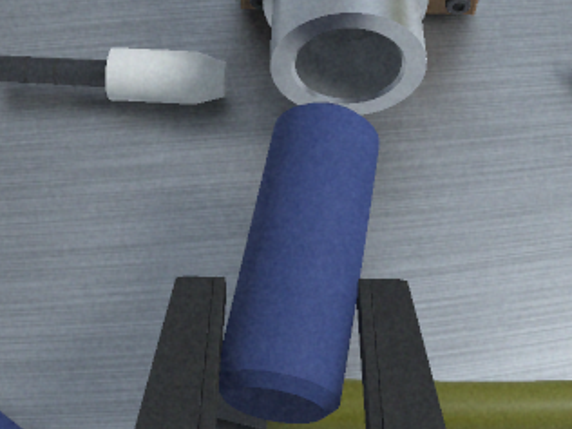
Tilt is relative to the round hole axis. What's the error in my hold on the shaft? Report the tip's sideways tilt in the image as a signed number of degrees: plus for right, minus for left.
9°
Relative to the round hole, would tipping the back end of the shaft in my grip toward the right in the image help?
Yes
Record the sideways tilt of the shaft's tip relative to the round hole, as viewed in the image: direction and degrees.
Right, 9°
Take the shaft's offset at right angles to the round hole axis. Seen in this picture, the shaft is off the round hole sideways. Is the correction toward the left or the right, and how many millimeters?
Toward the right, 4.4 mm
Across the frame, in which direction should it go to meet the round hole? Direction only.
right
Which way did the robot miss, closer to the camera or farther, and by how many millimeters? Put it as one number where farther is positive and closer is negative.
+1.3 mm
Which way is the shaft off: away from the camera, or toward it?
away
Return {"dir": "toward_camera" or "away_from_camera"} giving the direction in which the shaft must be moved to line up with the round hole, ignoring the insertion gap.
{"dir": "toward_camera"}
